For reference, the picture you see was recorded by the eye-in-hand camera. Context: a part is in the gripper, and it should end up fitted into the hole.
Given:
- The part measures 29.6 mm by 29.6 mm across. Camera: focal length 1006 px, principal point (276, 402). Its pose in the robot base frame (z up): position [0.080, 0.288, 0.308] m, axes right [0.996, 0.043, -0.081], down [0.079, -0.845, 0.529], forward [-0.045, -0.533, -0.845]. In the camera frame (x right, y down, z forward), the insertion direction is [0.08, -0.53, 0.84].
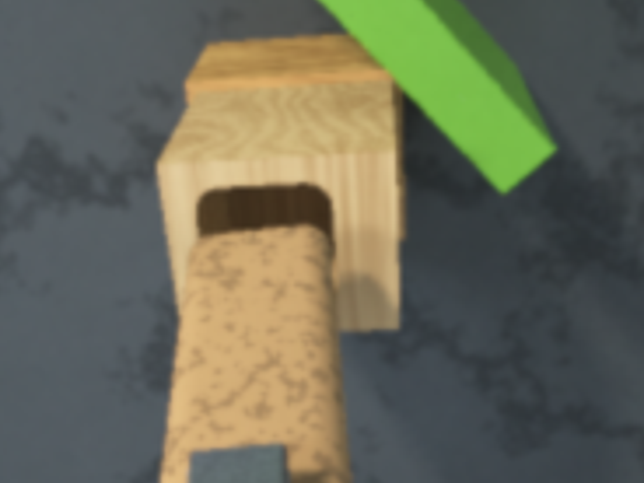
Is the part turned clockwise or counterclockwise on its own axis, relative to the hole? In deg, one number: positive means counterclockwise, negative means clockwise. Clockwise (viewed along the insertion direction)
2

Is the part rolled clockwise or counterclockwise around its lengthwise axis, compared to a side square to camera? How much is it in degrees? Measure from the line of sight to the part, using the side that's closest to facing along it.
Counterclockwise, 8°

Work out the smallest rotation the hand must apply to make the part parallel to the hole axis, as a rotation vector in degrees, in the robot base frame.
[-7, -5, 0]

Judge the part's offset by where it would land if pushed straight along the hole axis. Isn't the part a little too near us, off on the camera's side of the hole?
No

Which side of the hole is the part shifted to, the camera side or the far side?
The far side, 4 mm.

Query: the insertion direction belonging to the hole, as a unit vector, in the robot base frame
[0.00, 0.00, -1.00]

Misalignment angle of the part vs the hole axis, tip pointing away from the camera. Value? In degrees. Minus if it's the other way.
-7

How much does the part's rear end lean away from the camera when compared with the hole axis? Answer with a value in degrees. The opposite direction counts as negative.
7

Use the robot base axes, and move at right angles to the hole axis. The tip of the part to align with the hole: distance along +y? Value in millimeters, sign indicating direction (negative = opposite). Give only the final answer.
4

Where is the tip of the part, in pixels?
(264, 291)

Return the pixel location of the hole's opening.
(267, 250)

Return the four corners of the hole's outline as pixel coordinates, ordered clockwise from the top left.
(191, 188), (331, 181), (338, 308), (208, 313)

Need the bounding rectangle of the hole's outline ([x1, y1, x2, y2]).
[191, 181, 338, 313]

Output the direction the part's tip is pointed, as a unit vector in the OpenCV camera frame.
[0.00, -0.64, 0.77]

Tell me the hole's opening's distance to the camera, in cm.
22.5 cm

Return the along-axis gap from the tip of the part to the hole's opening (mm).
12 mm

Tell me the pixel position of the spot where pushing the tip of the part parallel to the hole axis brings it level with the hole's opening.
(269, 268)
